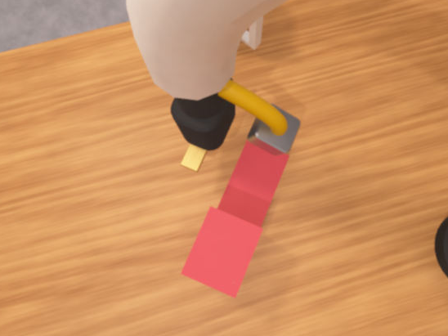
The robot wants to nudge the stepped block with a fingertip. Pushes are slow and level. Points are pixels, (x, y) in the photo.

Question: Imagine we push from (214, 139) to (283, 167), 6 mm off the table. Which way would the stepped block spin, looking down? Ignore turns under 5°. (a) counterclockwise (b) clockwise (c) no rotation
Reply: b
